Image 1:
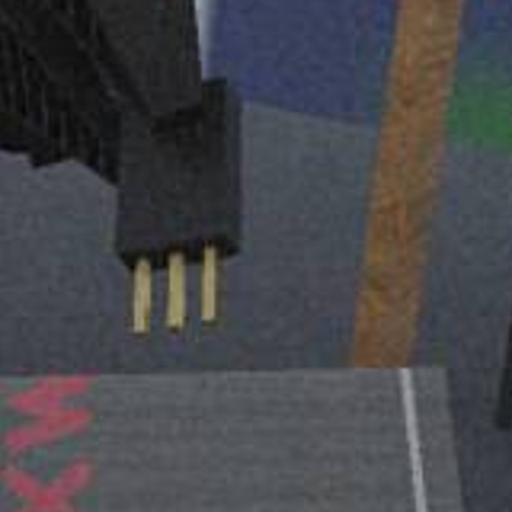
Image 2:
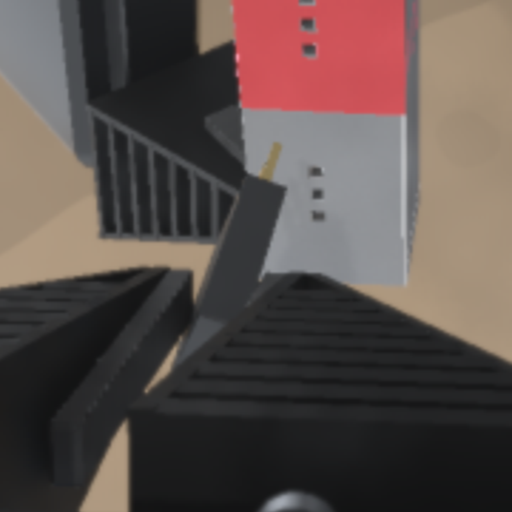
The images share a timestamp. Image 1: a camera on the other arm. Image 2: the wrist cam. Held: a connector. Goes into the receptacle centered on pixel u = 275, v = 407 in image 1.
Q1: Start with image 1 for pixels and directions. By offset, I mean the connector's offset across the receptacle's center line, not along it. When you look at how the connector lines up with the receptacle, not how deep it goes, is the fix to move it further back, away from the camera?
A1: Yes
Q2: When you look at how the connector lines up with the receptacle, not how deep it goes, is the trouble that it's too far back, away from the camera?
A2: No
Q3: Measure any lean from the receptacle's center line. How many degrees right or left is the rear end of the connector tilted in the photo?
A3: 2° right.
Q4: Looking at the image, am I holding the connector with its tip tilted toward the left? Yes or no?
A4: Yes
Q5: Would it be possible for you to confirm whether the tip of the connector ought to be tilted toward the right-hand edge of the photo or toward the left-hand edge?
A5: It ought to be tilted toward the right-hand edge.
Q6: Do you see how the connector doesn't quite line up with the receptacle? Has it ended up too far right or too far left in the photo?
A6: It's ended up too far left.
